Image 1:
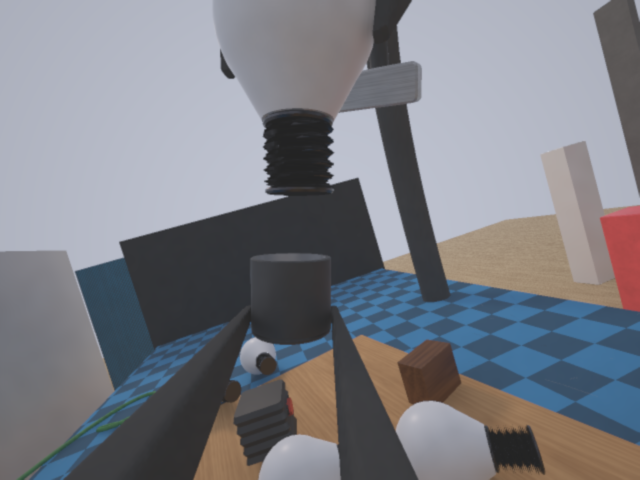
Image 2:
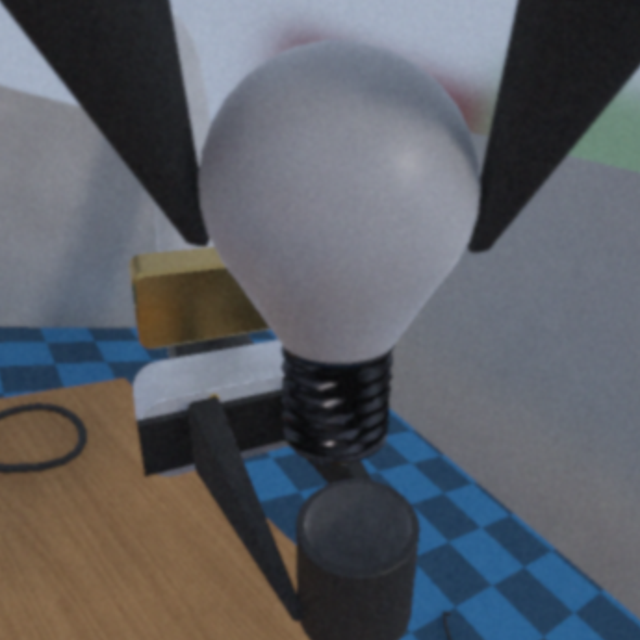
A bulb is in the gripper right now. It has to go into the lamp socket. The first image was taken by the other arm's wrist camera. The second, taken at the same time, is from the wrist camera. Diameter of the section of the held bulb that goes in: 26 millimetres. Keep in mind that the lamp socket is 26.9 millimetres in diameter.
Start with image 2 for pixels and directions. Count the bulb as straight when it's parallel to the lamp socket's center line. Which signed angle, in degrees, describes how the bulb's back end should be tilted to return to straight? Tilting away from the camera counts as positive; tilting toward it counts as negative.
-2°

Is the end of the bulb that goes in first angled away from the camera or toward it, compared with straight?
toward

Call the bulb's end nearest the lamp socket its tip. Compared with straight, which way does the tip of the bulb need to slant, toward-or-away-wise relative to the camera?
Away from the camera

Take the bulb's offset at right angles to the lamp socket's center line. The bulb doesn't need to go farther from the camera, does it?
No, it doesn't.

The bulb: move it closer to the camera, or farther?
Closer

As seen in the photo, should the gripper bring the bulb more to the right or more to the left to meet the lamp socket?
It should bring it more to the right.

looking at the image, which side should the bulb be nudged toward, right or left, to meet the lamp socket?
right
